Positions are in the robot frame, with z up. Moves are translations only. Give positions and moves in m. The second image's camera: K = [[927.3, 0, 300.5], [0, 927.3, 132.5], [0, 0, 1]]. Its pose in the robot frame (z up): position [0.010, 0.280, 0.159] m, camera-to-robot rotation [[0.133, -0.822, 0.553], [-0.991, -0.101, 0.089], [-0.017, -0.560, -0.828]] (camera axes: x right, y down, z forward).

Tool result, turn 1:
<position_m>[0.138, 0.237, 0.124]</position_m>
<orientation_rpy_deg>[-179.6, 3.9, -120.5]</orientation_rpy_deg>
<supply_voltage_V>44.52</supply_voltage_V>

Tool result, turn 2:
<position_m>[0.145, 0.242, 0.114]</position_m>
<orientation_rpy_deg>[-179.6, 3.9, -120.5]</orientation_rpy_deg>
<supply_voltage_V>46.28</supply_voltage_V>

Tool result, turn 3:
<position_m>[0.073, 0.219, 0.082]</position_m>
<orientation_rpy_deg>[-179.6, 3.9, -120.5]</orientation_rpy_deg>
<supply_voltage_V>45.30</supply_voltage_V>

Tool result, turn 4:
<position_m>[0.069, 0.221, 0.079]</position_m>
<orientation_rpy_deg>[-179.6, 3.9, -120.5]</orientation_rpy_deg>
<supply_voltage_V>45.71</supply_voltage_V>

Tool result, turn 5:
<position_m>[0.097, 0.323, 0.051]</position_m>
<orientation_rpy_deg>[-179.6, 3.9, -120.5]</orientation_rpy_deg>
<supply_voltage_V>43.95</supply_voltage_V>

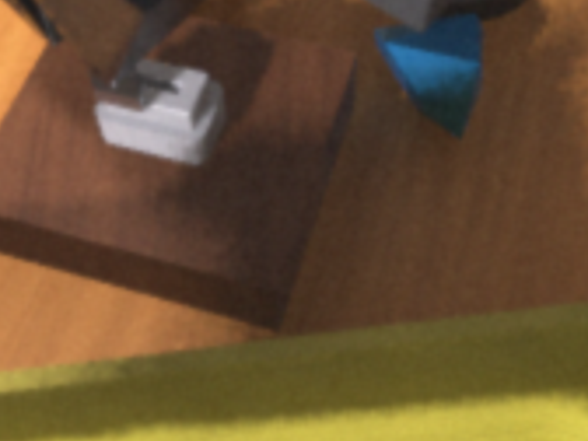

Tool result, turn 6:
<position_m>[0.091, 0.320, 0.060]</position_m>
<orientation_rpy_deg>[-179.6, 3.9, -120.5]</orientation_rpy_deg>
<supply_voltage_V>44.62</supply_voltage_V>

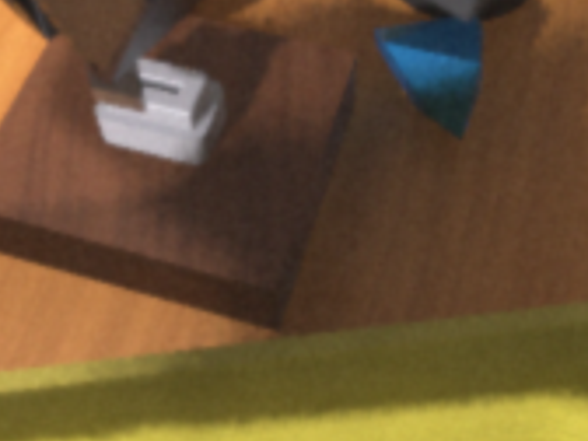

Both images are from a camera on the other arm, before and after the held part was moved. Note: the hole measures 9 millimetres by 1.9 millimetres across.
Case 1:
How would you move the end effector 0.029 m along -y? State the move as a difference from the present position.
[0.000, -0.029, 0.000]
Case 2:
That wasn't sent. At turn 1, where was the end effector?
[0.138, 0.237, 0.124]
